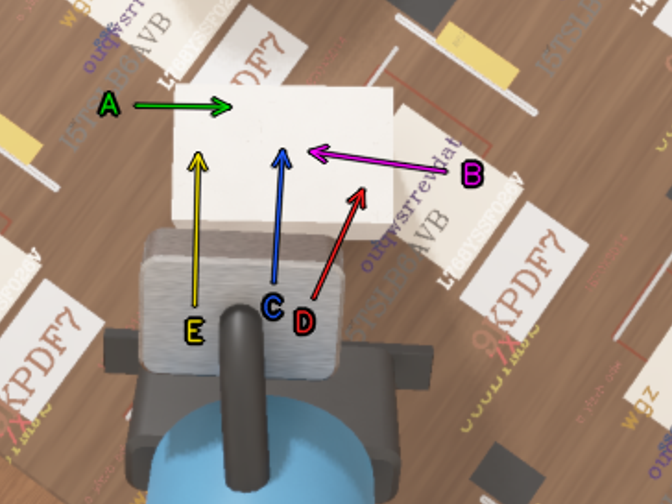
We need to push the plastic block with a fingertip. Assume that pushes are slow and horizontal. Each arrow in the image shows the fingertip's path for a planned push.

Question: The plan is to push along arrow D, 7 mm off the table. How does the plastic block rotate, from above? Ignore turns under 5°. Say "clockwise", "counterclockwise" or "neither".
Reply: counterclockwise
